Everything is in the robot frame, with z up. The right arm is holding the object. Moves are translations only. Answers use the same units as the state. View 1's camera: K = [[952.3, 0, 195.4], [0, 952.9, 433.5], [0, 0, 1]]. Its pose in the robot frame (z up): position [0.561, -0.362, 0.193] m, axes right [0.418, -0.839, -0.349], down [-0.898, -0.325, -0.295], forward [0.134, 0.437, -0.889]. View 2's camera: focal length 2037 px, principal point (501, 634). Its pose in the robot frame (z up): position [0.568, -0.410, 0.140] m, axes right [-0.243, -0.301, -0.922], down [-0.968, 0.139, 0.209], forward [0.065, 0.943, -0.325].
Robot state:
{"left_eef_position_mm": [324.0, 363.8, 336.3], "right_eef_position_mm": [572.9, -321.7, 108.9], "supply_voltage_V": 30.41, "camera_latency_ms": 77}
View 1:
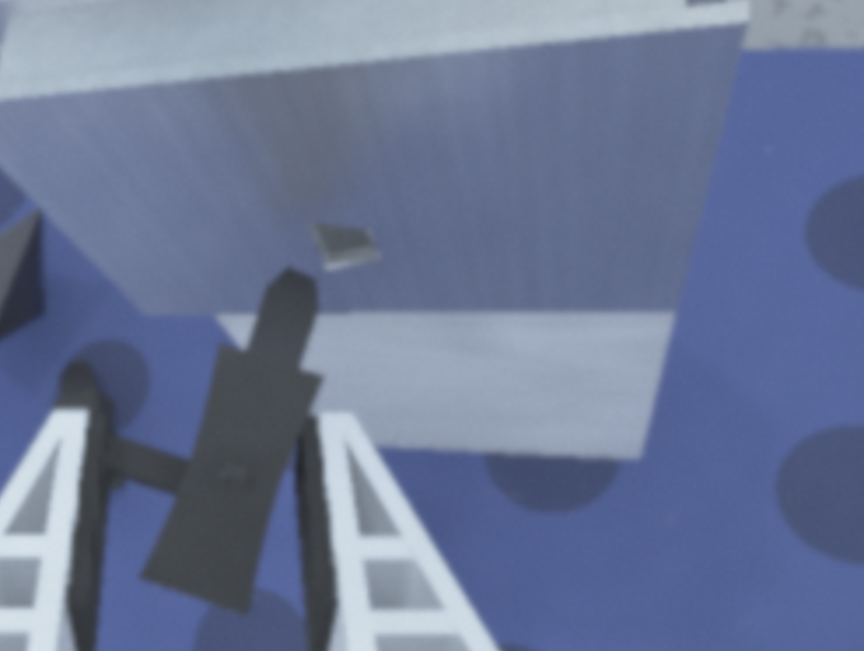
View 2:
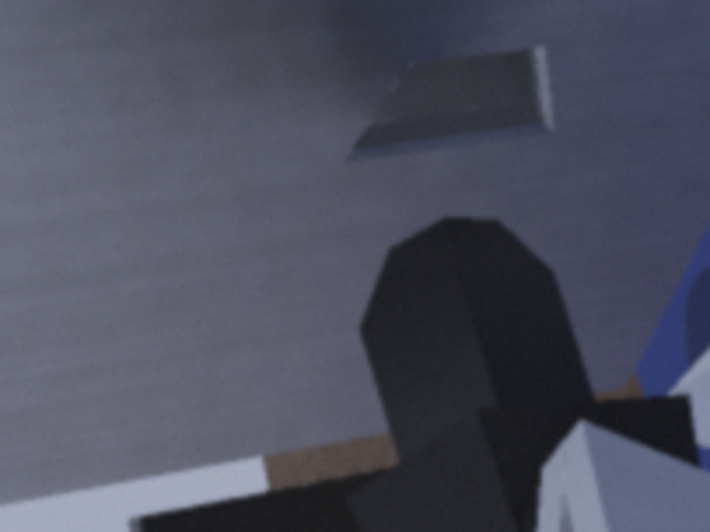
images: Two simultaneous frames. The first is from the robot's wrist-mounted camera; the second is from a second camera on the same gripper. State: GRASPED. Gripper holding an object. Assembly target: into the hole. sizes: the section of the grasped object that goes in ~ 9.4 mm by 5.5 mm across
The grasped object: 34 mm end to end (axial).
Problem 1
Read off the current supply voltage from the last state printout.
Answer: 30.41 V

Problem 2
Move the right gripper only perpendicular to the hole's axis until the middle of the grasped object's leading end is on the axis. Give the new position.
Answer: [574.0, -325.2, 107.6]

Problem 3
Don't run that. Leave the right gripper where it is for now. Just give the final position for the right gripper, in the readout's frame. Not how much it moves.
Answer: [572.9, -321.7, 108.9]
